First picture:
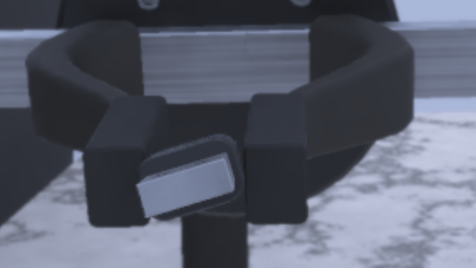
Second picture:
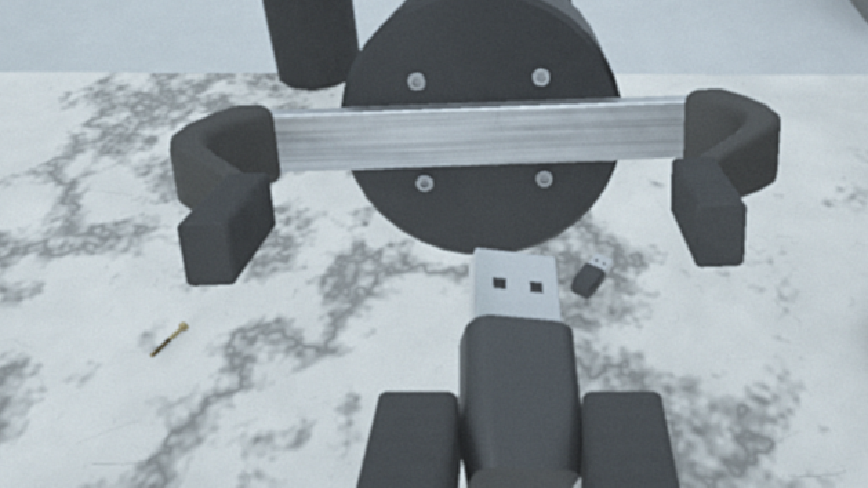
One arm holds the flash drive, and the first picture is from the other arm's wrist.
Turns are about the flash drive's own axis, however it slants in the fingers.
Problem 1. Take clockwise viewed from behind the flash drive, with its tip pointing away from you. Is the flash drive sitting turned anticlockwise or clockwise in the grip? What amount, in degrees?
Clockwise, 16 deg

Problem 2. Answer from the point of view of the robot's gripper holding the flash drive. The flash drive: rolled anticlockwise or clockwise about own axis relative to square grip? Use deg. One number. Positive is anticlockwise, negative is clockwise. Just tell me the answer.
-16

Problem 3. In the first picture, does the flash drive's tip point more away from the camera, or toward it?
Toward

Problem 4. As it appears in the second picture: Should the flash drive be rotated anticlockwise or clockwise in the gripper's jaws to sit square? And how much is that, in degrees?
Anticlockwise, 16 deg
